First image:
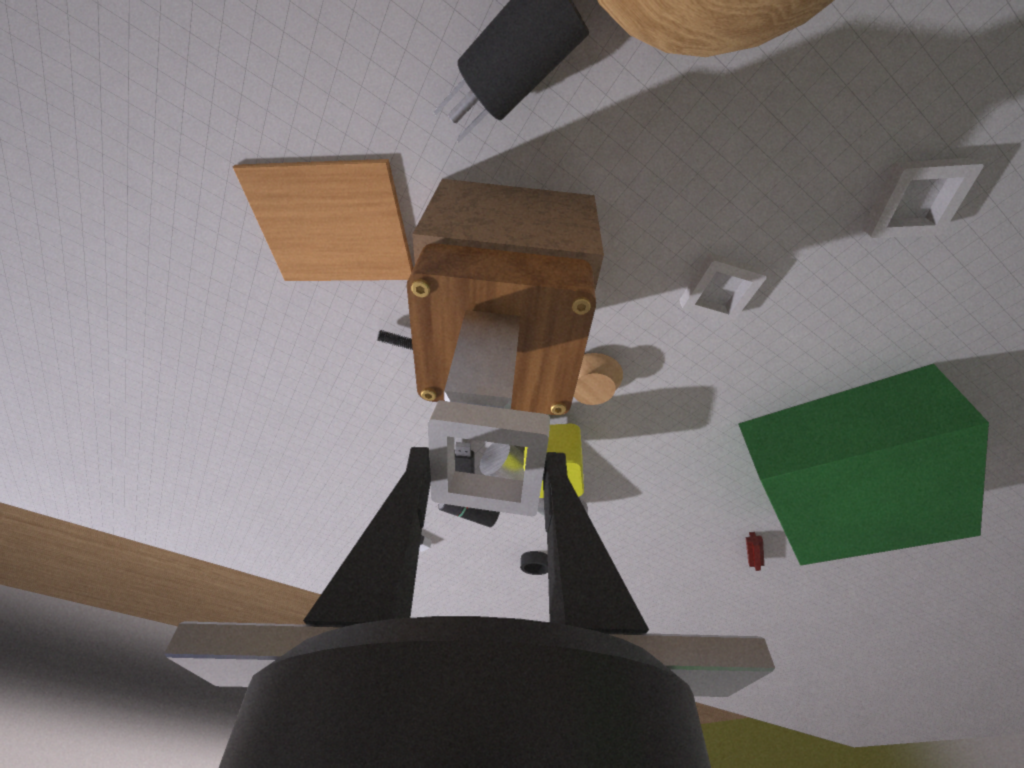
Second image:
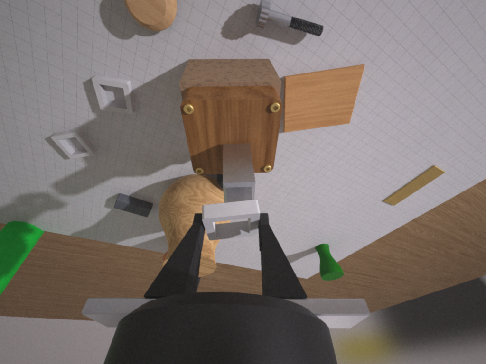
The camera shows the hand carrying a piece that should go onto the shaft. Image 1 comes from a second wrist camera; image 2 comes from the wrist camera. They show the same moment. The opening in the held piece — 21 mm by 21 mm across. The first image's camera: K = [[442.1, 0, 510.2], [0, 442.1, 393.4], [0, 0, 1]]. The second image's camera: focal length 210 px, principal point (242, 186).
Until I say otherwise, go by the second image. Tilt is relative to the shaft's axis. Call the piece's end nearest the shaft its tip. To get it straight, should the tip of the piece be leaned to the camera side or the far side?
Lean it 10° to the far side.

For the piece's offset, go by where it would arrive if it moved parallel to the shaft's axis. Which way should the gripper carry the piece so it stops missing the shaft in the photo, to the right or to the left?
It should carry it to the right.

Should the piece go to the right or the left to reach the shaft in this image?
The right

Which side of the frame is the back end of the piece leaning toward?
Right

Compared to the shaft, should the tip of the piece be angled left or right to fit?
Right.

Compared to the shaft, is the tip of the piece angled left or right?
Left.

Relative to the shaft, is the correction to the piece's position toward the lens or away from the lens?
Toward the lens
